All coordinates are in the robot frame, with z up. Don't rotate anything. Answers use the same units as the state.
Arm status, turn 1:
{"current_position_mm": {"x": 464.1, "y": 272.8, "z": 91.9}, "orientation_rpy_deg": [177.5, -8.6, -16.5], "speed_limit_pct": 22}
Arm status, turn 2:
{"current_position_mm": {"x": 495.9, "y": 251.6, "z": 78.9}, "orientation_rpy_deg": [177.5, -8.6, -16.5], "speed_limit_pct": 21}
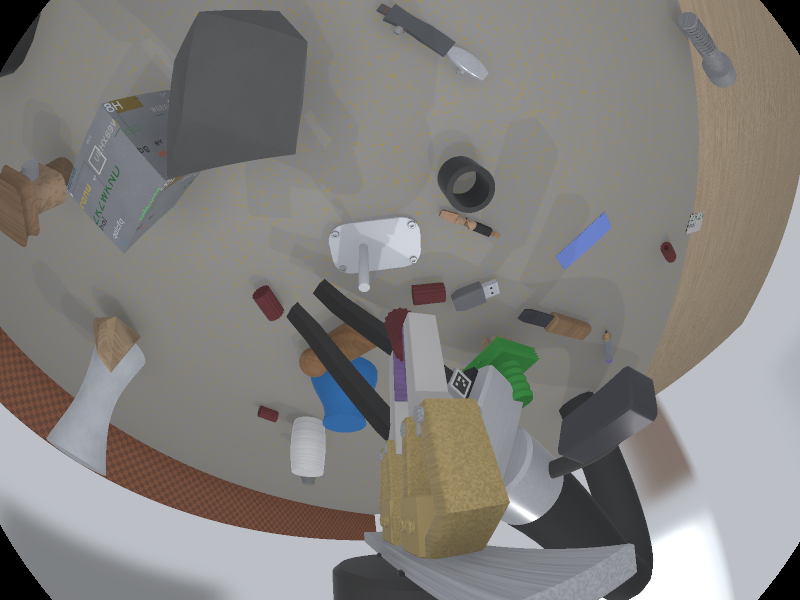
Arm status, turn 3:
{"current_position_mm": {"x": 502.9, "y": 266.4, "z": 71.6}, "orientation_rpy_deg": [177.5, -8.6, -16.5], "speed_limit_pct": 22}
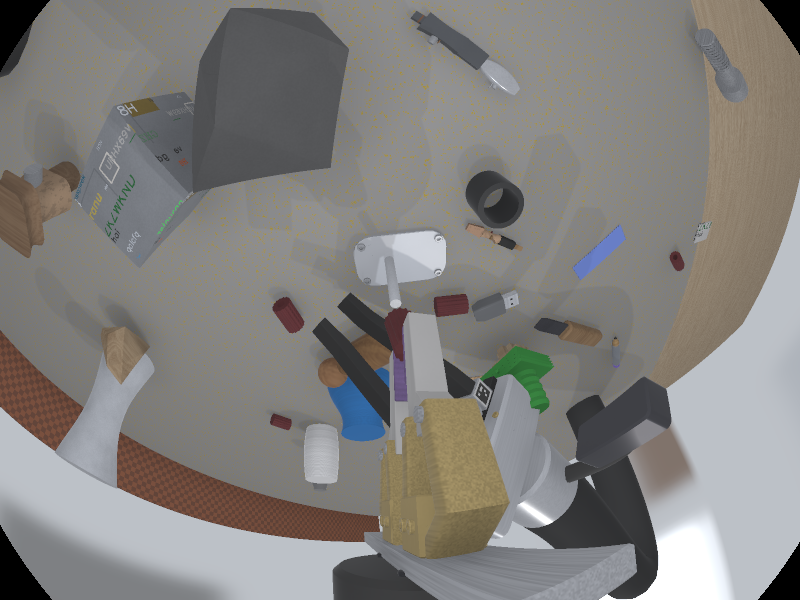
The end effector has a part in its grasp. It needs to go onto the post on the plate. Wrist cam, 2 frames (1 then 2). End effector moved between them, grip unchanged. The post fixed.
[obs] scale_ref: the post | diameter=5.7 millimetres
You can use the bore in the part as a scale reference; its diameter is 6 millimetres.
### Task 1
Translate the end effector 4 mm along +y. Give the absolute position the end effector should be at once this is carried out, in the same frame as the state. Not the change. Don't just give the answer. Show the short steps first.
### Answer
Now at {"x": 502.9, "y": 266.4, "z": 71.6}
Move by {"x": 0.0, "y": 4.0, "z": 0.0}
x: 502.9 + 0.0 = 502.9
y: 266.4 + 4.0 = 270.4
z: 71.6 + 0.0 = 71.6
=> {"x": 502.9, "y": 270.4, "z": 71.6}
